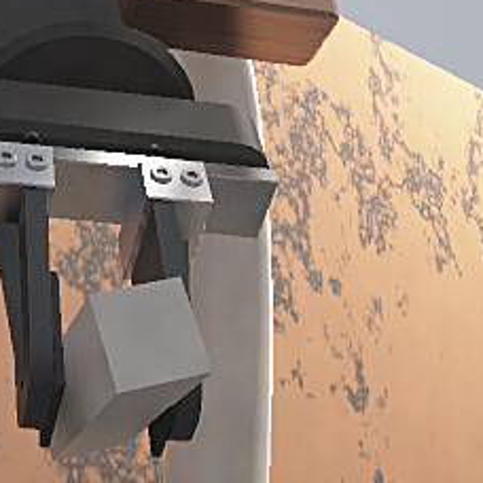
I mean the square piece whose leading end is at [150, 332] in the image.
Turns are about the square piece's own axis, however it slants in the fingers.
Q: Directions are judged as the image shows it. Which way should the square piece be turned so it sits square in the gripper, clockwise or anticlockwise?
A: clockwise
